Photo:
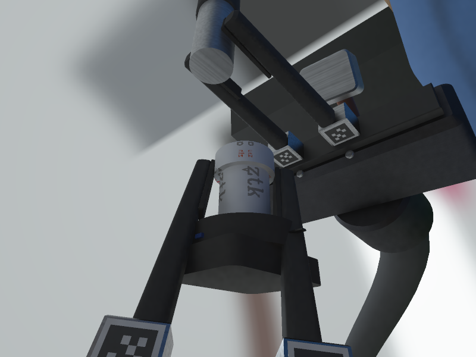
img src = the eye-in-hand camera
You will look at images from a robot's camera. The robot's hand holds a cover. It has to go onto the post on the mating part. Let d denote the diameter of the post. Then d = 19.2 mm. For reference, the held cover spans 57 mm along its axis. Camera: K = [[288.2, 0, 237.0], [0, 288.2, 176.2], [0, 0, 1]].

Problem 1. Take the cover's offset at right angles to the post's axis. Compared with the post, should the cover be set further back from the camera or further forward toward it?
Further forward
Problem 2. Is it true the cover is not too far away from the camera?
No
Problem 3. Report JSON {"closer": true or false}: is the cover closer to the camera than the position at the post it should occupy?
{"closer": false}
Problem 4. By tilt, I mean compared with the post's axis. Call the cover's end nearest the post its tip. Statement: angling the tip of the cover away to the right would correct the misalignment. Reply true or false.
true
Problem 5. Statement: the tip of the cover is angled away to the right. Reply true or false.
false
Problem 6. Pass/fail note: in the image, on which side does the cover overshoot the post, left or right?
Right
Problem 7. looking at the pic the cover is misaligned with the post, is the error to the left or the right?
to the right
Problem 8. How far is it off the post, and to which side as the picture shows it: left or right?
18.0 mm to the right
